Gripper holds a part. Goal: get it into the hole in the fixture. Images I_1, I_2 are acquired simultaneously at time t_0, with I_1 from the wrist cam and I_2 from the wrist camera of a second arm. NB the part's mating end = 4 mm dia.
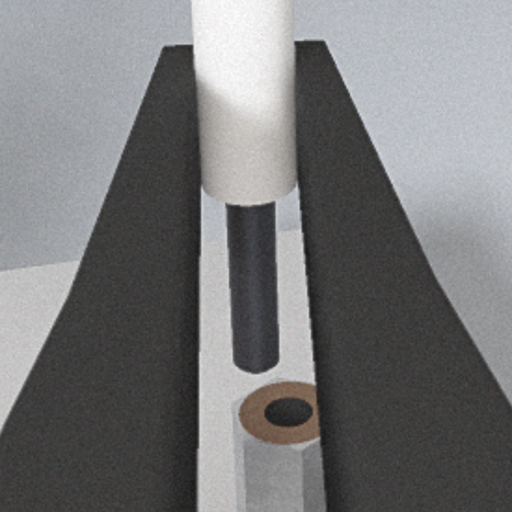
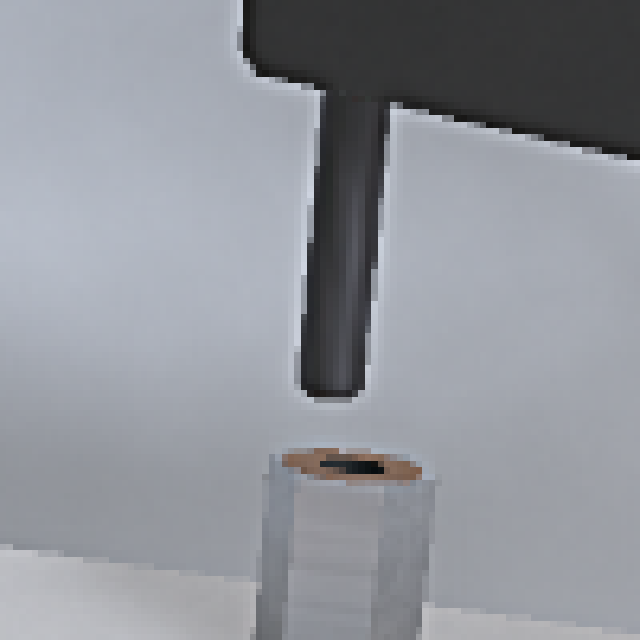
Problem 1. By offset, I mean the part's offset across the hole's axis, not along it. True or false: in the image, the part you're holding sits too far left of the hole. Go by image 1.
True
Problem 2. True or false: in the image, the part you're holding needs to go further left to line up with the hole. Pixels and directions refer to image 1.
False
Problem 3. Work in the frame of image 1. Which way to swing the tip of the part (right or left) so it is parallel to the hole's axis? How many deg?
0 degrees
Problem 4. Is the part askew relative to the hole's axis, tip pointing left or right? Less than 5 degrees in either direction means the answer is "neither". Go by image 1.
neither
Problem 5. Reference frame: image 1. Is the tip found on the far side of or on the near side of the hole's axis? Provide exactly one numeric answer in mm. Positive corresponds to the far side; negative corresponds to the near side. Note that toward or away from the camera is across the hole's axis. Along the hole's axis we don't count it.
1
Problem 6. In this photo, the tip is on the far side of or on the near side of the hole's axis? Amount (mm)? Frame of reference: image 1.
Far side, 1 mm
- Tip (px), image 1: [256, 364]
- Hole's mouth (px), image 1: [288, 412]
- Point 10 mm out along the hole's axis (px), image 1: [285, 315]
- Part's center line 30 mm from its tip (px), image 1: [244, 45]
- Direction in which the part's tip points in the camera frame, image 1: [0.00, 0.90, 0.44]
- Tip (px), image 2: [329, 396]
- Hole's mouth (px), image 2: [353, 466]
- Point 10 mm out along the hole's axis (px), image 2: [369, 298]
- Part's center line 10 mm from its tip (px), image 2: [345, 222]
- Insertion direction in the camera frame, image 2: [-0.09, 0.93, 0.37]
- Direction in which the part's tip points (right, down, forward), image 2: [-0.09, 0.93, 0.37]
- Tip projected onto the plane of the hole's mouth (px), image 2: [322, 471]
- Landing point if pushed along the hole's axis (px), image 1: [258, 406]
